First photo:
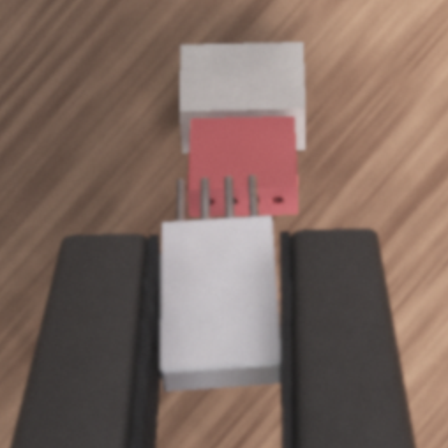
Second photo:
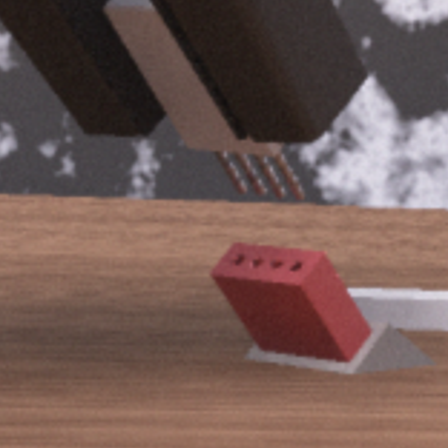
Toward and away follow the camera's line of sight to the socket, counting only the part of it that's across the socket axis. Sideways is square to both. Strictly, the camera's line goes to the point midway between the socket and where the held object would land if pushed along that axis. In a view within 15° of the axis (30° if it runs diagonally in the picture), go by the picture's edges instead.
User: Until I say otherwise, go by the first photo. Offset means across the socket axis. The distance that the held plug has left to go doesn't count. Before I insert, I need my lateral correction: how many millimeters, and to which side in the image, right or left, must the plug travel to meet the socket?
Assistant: 2.9 mm, right
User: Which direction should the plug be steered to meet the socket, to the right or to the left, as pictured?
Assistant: It should be steered to the right.
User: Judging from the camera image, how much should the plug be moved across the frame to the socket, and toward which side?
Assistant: 2.9 mm toward the right
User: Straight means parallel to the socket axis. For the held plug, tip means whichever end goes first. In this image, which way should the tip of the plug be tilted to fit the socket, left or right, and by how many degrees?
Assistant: Right, 2 degrees
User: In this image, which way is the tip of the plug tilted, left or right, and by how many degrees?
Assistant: Left, 2 degrees
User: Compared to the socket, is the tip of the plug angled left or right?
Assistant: Left.
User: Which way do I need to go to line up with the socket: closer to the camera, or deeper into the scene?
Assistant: Deeper into the scene.
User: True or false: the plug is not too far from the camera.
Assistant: True
